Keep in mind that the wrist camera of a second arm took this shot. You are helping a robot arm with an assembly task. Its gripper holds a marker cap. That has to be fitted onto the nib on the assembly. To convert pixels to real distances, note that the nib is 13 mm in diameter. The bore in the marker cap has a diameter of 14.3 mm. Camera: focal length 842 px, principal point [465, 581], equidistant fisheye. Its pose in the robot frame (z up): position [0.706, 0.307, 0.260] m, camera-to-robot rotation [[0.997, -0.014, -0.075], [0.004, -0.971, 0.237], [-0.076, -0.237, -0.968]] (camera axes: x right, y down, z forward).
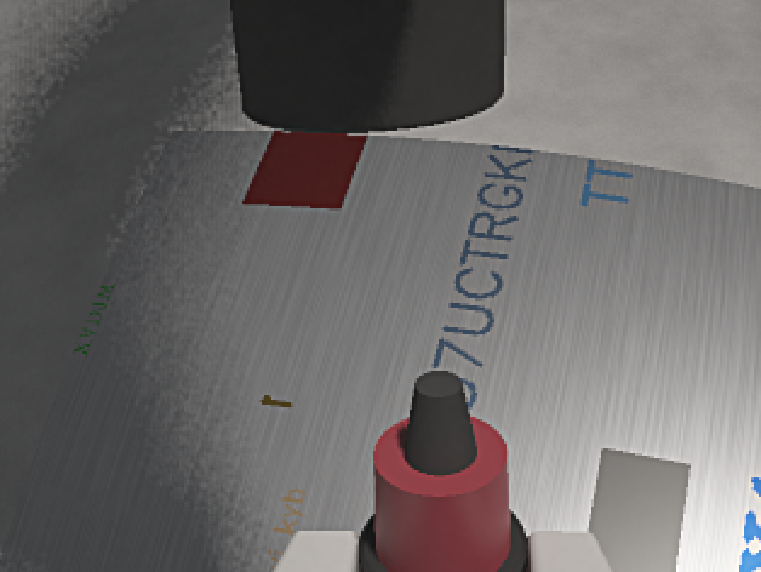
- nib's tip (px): [438, 383]
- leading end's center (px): [372, 96]
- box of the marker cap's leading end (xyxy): [243, 67, 503, 135]
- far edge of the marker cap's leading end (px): [375, 68]
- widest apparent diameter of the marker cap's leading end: 260 px
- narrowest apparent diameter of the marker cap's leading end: 65 px
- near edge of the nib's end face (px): [439, 397]
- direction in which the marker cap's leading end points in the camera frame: [0.00, 0.67, 0.75]
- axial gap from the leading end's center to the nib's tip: 23.7 mm
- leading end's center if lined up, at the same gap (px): [432, 100]
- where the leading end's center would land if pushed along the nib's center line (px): [389, 373]
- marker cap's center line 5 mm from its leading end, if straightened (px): [369, 28]
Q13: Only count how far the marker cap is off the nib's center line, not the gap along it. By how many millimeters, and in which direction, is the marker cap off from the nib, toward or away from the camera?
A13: 1.9 mm away from the camera
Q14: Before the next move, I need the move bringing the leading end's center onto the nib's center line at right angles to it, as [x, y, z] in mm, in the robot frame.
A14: [4.2, -1.4, 0.4]
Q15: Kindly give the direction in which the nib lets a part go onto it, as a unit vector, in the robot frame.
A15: [-0.06, -0.47, -0.88]
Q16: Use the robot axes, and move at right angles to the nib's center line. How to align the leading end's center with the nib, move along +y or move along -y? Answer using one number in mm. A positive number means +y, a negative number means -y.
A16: -1.4
